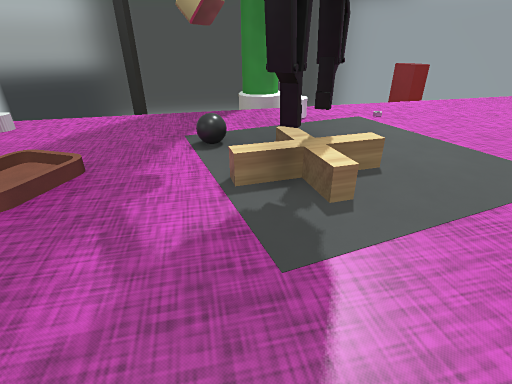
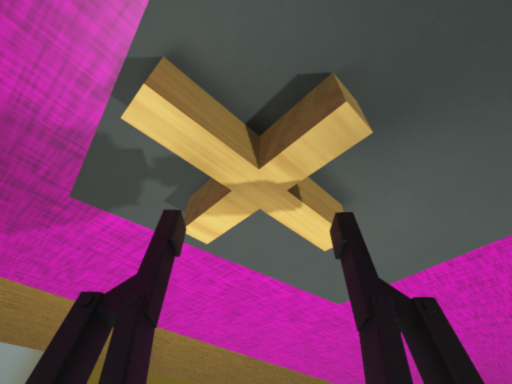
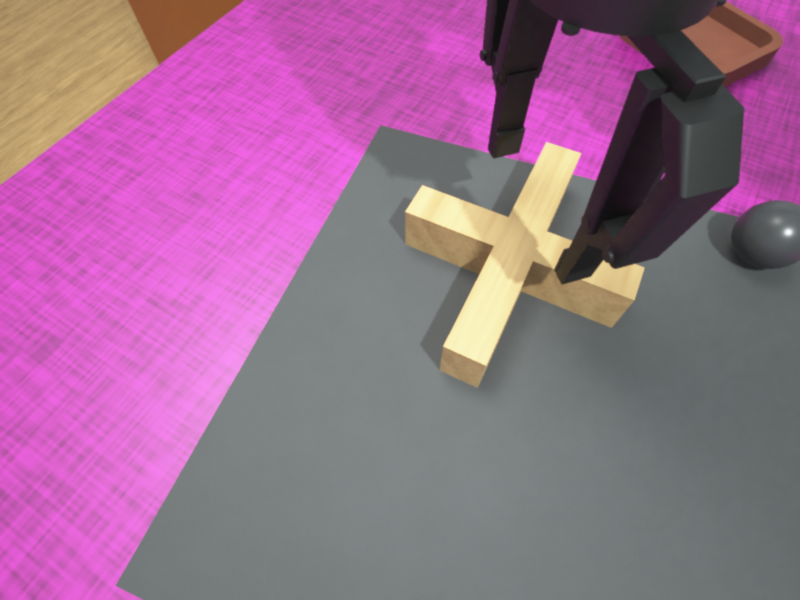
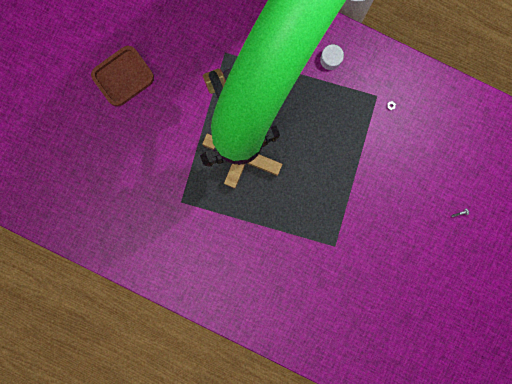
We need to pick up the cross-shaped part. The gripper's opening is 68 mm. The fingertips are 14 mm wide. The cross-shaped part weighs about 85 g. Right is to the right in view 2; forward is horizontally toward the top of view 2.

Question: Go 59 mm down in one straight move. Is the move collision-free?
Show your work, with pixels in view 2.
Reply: Path of the gripper's tip: [257, 220] to [258, 145]
Height above the table: 51 mm to -8 mm
After 52 mm, a finger hits the table at [318, 144].
Answer: No.
